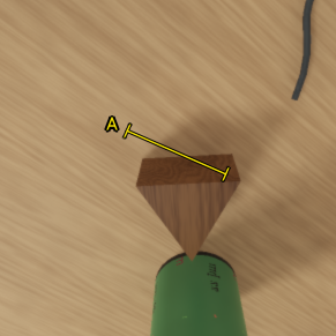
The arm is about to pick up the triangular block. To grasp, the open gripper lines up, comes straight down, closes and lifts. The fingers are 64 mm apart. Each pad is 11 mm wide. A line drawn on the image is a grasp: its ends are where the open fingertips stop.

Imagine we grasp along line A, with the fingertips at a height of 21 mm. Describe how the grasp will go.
A finger hits the triangular block on the way in.
